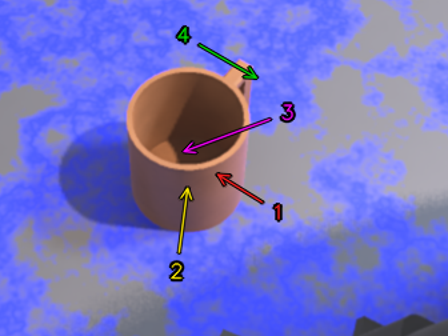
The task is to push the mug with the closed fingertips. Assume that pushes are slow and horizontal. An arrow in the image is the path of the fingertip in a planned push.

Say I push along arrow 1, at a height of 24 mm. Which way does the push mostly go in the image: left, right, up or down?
left

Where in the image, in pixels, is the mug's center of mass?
(193, 150)

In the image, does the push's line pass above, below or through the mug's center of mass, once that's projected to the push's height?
Through it

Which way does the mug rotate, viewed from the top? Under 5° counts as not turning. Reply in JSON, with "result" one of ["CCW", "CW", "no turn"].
{"result": "no turn"}
